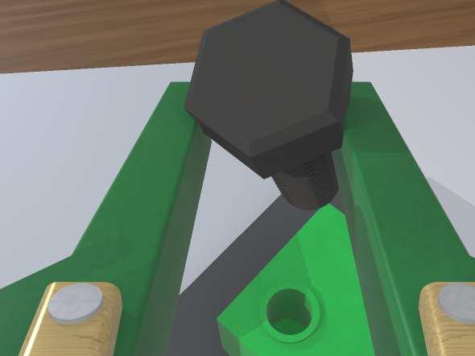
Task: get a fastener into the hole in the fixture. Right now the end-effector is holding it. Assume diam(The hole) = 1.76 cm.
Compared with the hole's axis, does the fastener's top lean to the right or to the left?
Left
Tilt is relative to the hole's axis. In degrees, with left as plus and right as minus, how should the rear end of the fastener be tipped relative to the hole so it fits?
-9°
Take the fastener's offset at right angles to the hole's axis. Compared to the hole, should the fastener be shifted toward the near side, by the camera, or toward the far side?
Toward the far side, 0.8 mm.
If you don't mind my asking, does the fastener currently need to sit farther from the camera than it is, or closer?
farther
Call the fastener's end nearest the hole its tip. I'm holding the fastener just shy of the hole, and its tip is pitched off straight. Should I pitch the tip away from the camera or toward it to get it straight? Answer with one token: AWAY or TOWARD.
TOWARD
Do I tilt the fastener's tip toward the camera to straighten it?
Yes.
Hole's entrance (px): (289, 311)
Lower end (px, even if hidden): (309, 180)
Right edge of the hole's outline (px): (312, 313)
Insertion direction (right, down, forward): [0.00, 0.64, 0.76]
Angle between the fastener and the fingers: 48°
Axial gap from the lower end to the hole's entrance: 91.6 mm
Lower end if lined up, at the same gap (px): (298, 177)
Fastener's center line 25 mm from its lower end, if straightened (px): (315, 118)
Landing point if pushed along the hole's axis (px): (296, 314)
